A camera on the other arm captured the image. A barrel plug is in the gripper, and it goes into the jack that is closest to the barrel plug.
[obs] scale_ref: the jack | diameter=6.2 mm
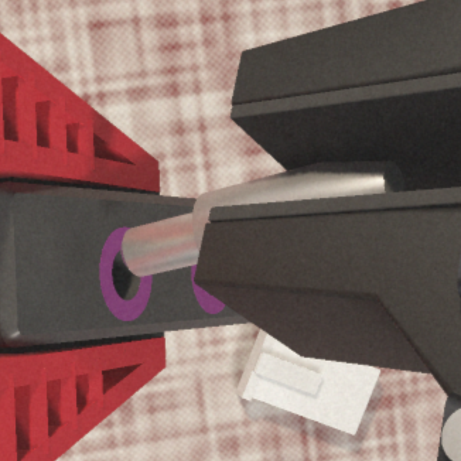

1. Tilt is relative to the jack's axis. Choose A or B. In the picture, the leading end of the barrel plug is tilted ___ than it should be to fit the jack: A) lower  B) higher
A
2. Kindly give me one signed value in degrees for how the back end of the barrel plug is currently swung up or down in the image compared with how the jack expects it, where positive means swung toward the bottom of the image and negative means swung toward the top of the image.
-9°
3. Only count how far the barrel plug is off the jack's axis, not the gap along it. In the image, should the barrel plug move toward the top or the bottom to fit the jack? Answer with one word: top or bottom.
bottom
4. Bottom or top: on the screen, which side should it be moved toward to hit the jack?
bottom
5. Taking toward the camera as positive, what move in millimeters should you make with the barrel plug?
-5.1 mm
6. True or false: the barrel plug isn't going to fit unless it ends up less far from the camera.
False
